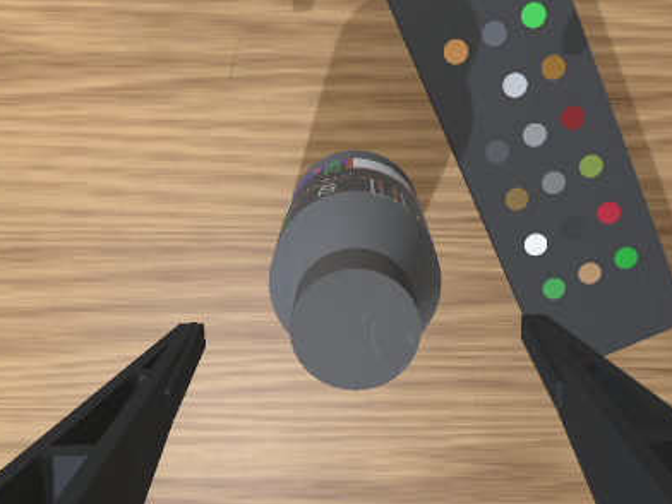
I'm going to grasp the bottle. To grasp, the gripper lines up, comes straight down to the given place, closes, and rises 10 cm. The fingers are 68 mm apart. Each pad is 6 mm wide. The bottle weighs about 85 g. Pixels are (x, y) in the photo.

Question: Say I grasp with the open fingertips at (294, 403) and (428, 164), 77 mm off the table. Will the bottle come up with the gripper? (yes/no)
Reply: yes
